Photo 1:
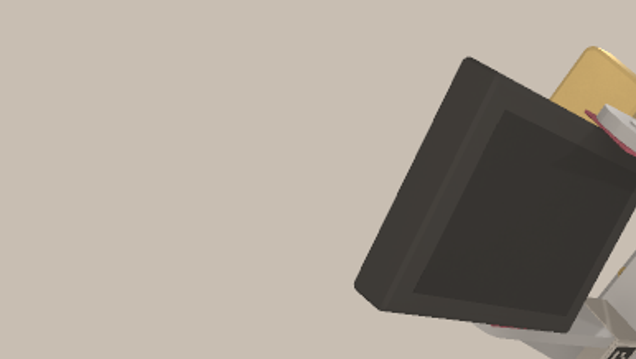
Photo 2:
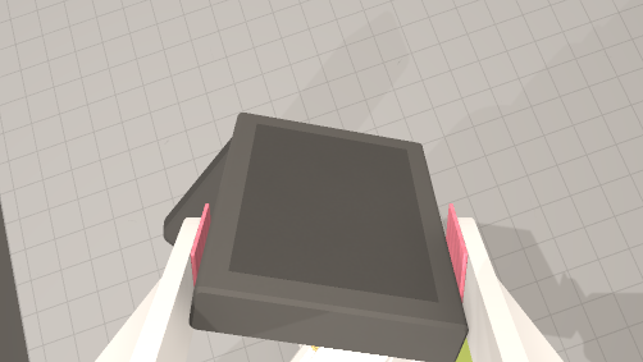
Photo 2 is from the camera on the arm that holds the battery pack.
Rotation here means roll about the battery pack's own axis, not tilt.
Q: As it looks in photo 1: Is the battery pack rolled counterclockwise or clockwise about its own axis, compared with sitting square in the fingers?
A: Counterclockwise

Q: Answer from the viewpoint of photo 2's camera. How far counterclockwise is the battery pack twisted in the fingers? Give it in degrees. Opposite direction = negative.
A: -12

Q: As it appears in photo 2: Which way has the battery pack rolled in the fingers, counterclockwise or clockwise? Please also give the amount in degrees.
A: Clockwise, 12°

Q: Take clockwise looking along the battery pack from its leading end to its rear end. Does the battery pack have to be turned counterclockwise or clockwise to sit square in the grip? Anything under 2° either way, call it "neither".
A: Clockwise
